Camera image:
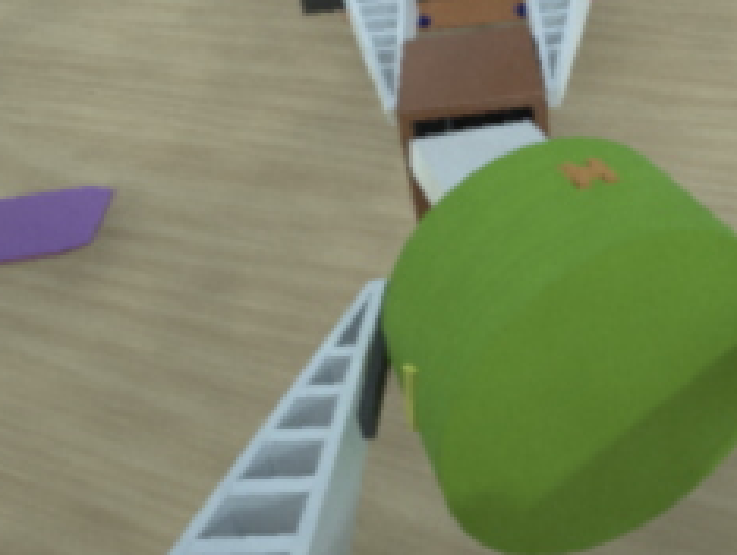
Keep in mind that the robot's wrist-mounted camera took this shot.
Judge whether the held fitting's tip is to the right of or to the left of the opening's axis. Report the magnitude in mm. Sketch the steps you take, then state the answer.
Tip at (469, 182), opening at (479, 165)
Gap along the axis ≈ 6.5 mm
Pushed straight in, it lands at (468, 165)
Its miss has a component of 11.5 px left
Scale that way ≈ 4.58 px/mm
Offset = 11.5 / 4.58 = 2.5 mm
Answer: Left, 2.5 mm
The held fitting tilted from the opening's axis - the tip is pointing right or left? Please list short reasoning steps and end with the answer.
Tip at (469, 182)
50 mm back along its center line: (583, 340)
If it were straight, that would be at (480, 370)
The difference has a component of 106.0 px right
At about 6.46 px/mm, that's 106.0 / 6.46 = 16.4 mm
Its back end leans asin(16.4 / 50) = 19° that way, so its tip points left
Answer: Left
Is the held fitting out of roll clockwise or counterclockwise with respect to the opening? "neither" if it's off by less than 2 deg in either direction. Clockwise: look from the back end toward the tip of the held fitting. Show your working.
Across its tip, its midline runs from (413, 193) to (522, 172)
Matched to the opening, that would run from (414, 201) to (521, 165)
So it's rolled about 9° clockwise
Answer: Clockwise
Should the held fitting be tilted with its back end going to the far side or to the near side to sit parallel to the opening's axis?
Far side
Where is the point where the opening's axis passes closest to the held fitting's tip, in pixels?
(481, 182)
